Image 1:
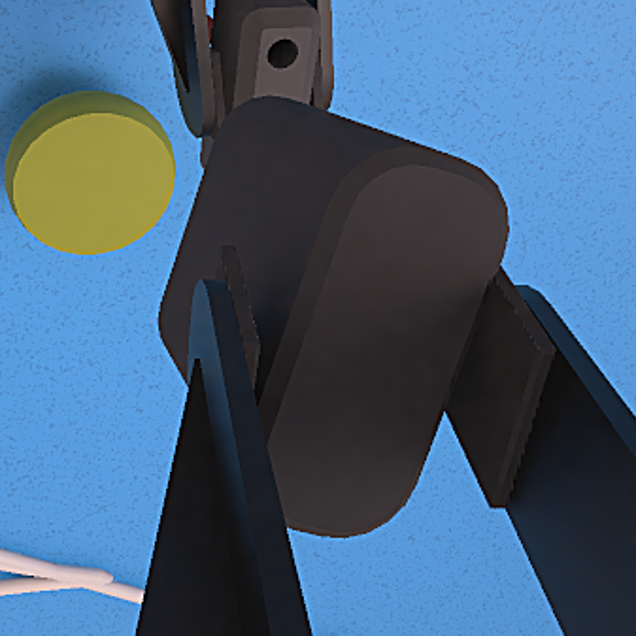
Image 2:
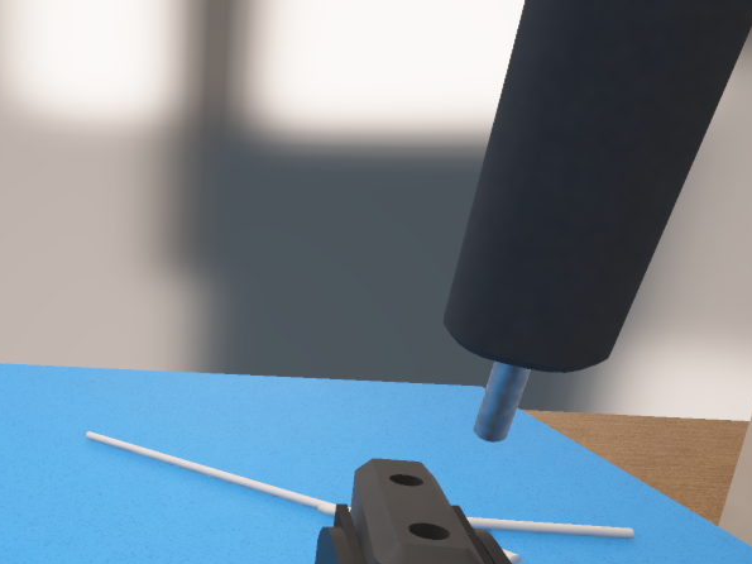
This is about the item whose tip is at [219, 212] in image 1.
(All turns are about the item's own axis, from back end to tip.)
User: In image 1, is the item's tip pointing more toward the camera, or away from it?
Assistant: away
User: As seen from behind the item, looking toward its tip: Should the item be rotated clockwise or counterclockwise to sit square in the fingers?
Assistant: counterclockwise
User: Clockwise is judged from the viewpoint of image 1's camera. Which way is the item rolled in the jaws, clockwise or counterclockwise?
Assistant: clockwise
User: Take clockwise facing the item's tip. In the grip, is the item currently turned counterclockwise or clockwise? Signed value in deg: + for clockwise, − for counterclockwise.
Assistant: -16
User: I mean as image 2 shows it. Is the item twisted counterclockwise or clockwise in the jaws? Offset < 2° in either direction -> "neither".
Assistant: clockwise
